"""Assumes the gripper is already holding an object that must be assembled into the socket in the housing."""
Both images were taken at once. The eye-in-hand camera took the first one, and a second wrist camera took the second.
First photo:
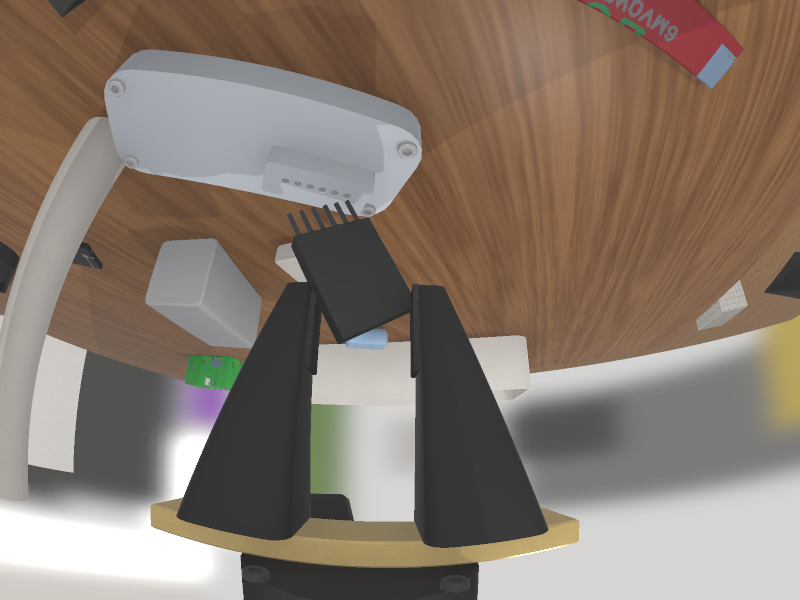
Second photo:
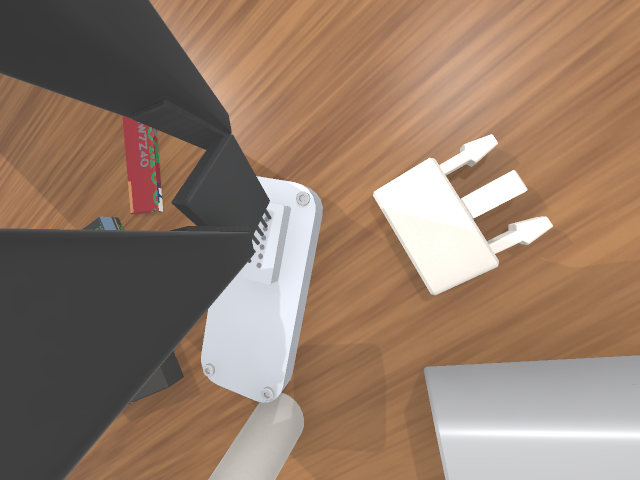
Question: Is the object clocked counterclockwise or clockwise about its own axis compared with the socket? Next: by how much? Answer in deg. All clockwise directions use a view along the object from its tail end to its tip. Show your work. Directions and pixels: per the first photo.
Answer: Across its tip, its midline runs from (287, 214) to (348, 201)
Matched to the socket, that would run from (287, 214) to (348, 201)
So it's rolled about 0°
=> 0 deg
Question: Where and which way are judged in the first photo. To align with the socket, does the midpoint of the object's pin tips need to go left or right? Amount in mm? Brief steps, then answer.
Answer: Tip at (319, 207), socket at (316, 188)
Gap along the axis ≈ 5.0 mm
Pushed straight in, it lands at (321, 193)
Its miss has a component of 6.2 px right
Scale that way ≈ 3.61 px/mm
Offset = 6.2 / 3.61 = 1.7 mm
=> 1.7 mm left
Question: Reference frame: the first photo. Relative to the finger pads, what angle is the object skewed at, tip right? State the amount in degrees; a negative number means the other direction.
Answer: -29
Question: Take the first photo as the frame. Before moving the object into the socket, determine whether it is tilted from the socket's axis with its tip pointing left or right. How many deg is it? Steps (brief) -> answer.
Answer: Tip at (319, 207)
30 mm back along its center line: (369, 304)
If it were straight, that would be at (304, 312)
The difference has a component of 65.3 px right
At about 4.23 px/mm, that's 65.3 / 4.23 = 15.4 mm
Its tail end leans asin(15.4 / 30) = 31° that way, so its tip points left
=> 31 deg left
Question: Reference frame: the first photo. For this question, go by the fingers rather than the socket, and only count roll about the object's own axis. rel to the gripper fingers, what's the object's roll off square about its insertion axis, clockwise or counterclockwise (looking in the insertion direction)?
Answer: clockwise
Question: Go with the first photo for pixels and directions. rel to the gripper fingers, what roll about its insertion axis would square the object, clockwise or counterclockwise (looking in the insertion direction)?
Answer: counterclockwise
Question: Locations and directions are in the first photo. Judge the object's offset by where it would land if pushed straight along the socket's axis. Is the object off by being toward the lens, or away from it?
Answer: Away from the lens, 1.7 mm.
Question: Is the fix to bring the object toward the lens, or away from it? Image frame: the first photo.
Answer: Toward the lens, 1.7 mm.
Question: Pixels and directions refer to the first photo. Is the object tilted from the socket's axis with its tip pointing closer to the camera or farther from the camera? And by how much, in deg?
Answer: 2 deg closer
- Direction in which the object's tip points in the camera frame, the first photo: [-0.48, -0.86, 0.16]
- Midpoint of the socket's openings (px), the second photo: (262, 242)
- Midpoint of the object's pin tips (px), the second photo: (260, 238)
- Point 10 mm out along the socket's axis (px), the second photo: (247, 244)
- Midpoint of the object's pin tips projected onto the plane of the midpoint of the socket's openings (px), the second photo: (266, 238)
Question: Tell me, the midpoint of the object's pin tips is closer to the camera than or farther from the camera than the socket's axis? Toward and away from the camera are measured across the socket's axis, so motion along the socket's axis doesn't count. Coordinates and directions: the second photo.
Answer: Closer
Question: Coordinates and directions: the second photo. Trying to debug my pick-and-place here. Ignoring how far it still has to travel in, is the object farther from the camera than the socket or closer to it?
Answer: Closer
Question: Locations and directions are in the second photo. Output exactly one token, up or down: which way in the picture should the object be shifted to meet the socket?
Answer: down
